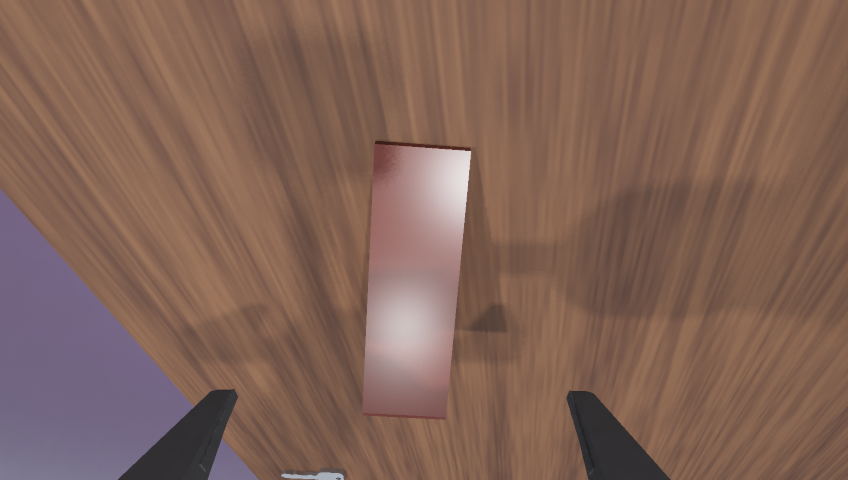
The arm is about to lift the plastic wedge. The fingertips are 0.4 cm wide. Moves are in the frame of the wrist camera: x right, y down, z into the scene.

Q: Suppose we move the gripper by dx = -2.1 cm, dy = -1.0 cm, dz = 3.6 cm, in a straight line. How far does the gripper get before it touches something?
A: All the way

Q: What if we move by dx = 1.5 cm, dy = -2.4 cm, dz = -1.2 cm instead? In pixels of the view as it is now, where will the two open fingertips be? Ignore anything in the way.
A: [268, 326] and [634, 326]
